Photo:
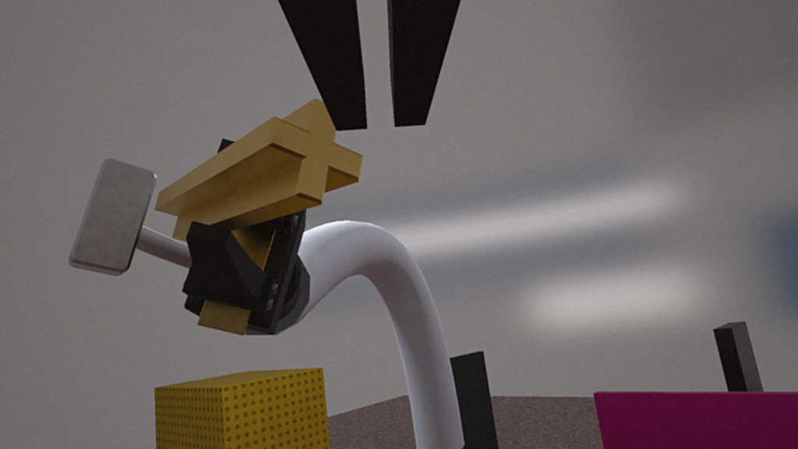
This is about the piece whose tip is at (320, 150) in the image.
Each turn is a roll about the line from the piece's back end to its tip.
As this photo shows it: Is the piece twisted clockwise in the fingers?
no

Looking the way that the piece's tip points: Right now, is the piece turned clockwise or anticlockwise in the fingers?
clockwise

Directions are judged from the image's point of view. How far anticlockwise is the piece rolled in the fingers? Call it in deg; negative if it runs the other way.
5.2

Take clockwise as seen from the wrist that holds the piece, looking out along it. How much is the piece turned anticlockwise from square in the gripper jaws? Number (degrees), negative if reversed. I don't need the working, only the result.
-5.2
